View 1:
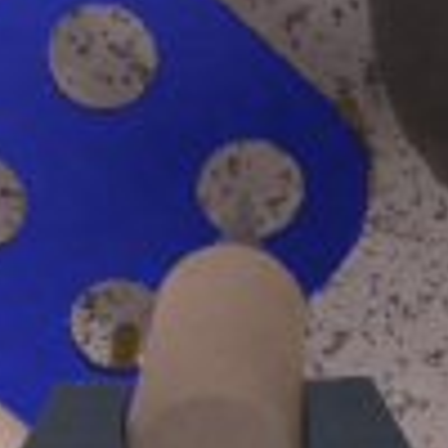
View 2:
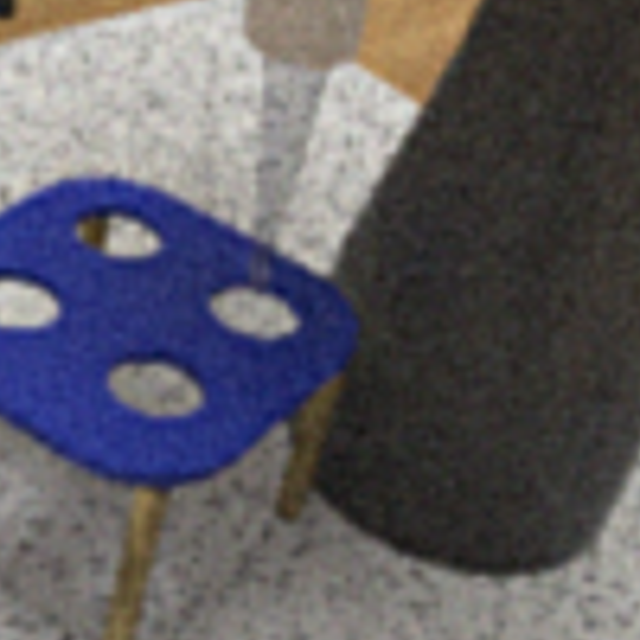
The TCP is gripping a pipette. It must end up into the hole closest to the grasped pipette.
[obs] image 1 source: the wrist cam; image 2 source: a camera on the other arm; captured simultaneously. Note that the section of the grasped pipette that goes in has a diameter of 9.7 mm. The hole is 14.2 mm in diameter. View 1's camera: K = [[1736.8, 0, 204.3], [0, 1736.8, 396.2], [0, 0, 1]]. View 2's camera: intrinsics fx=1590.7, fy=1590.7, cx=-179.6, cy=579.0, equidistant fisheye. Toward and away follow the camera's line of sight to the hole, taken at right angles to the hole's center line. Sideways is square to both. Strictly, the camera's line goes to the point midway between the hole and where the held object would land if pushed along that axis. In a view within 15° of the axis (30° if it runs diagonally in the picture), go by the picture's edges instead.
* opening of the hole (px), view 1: (250,192)
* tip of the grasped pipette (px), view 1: (245,200)
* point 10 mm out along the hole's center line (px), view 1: (251,214)
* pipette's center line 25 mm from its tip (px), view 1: (237,260)
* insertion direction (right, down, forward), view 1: [0.02, -0.40, 0.92]
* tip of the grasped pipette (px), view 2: (255,295)
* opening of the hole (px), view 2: (256,306)
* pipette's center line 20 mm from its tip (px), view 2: (275,183)
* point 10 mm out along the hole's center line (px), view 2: (269,253)
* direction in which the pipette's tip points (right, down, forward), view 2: [0.02, 0.68, 0.73]
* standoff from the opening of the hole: 2.5 mm
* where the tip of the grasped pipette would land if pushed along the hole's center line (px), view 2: (251,307)
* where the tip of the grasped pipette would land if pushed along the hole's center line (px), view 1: (245,194)
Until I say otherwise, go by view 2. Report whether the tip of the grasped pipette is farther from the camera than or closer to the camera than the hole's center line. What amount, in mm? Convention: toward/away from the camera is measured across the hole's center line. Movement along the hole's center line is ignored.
0.6 mm closer
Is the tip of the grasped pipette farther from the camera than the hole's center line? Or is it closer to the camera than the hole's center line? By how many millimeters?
0.6 mm closer
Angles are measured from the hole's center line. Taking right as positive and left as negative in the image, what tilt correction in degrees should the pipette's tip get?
-2°
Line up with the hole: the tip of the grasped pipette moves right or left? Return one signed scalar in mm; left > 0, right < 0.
-0.6
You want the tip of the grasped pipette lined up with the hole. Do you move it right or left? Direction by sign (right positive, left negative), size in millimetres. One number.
+0.6
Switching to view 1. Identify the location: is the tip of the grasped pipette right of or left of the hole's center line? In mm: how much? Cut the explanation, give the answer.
0.7 mm left
